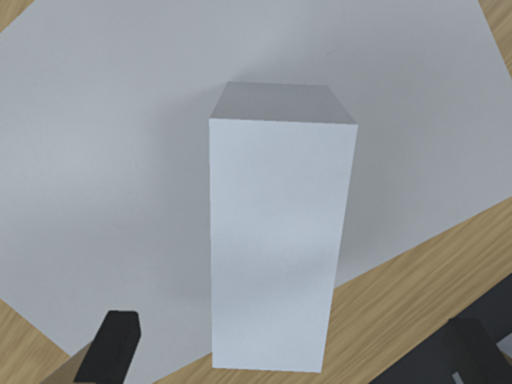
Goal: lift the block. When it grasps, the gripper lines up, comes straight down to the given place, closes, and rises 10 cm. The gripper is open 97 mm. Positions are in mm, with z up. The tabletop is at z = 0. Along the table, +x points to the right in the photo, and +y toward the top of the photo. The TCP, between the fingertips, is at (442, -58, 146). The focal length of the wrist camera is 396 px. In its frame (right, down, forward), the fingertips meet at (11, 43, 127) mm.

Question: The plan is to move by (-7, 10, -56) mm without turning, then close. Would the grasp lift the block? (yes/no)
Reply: no

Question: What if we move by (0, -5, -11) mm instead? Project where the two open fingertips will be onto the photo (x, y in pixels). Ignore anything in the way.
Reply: (151, 313) and (428, 319)

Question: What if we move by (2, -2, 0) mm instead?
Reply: (147, 329) and (448, 336)

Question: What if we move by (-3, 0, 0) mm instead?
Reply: (132, 323) and (435, 330)

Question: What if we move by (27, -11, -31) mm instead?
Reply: (232, 288) and (474, 293)

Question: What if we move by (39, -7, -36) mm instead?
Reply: (263, 272) and (501, 277)
